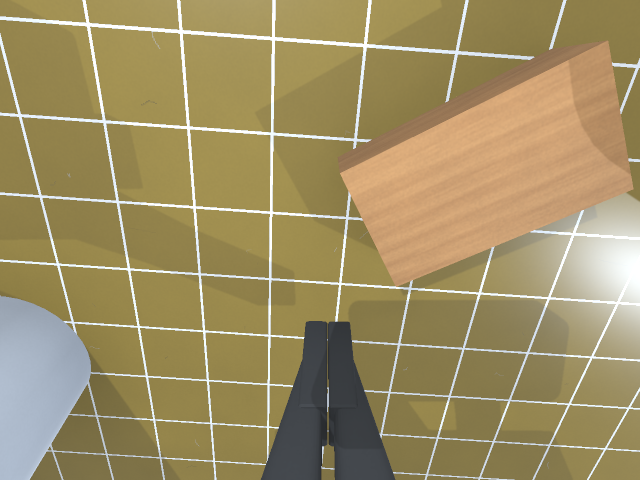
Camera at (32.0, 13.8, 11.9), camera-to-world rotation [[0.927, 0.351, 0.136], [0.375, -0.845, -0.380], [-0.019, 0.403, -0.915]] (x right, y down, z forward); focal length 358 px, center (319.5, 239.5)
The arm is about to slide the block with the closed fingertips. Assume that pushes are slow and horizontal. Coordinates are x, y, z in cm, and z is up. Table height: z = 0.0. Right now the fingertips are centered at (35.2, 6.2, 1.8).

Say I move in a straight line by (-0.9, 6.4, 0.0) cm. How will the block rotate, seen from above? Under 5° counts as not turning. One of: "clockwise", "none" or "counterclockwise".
clockwise

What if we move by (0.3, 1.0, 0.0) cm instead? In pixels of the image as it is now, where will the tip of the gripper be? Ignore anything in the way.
(346, 319)

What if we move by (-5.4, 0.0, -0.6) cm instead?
(183, 278)

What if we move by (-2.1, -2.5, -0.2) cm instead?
(249, 366)

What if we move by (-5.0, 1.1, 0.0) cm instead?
(196, 263)
